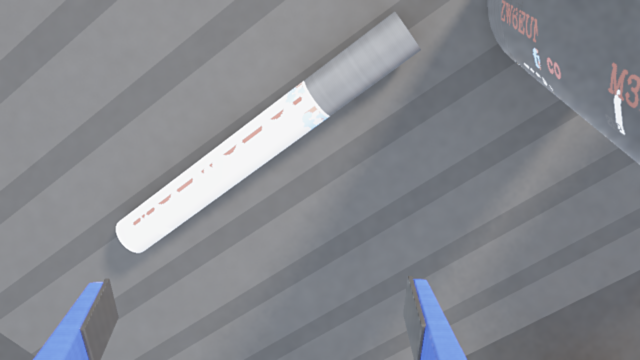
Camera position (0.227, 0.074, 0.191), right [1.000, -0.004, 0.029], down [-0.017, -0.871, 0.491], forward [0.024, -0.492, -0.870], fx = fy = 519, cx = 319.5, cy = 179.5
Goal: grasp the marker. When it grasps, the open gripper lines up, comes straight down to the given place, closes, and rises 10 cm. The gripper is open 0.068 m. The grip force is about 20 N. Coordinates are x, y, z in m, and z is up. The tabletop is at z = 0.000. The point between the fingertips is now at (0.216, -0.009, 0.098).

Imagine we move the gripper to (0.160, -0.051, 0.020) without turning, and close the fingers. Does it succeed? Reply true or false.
false
